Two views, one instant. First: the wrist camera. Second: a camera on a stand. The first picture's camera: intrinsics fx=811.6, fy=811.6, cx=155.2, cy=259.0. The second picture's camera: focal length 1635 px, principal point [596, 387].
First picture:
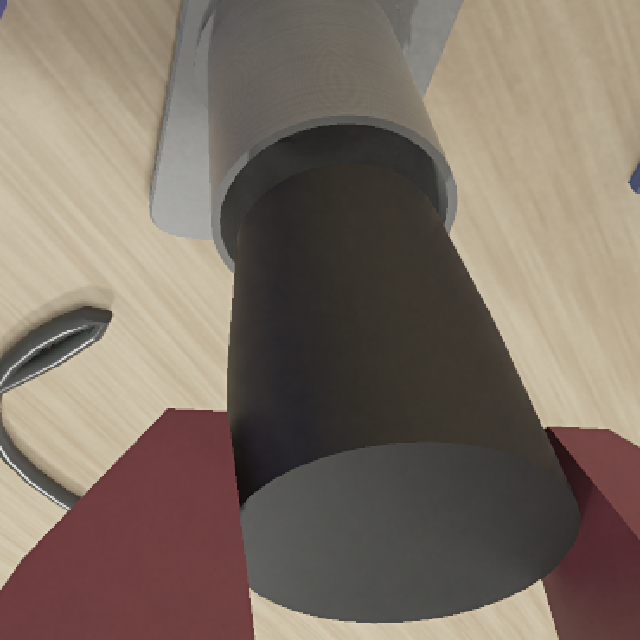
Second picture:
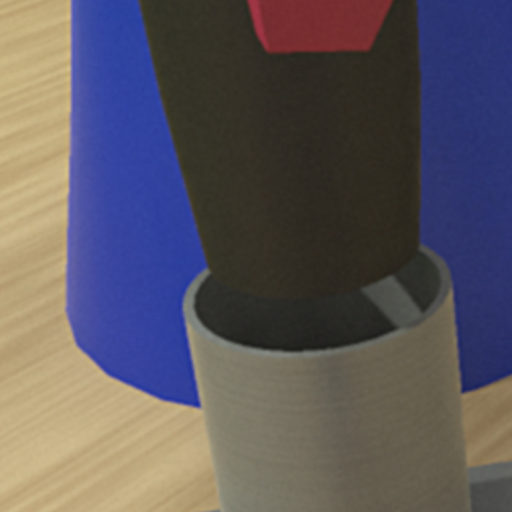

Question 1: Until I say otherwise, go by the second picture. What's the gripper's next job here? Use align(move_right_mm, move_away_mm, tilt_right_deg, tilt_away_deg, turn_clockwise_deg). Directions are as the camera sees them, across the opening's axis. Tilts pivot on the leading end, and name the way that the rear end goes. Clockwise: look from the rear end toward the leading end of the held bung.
align(-0.1, -0.3, 0, 0, 0)
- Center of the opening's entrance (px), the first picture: [332, 219]
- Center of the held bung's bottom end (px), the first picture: [336, 245]
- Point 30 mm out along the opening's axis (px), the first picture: [368, 393]
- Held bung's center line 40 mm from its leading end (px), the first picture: [392, 524]
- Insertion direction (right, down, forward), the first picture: [0.03, -0.66, 0.75]
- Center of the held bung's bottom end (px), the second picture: [313, 246]
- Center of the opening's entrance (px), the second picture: [318, 288]
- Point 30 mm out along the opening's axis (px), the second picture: [287, 56]
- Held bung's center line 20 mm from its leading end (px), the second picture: [293, 91]
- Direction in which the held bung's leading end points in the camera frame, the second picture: [0.03, 0.85, 0.53]
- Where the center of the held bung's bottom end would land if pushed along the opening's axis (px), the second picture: [319, 287]
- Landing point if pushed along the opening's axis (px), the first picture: [330, 218]
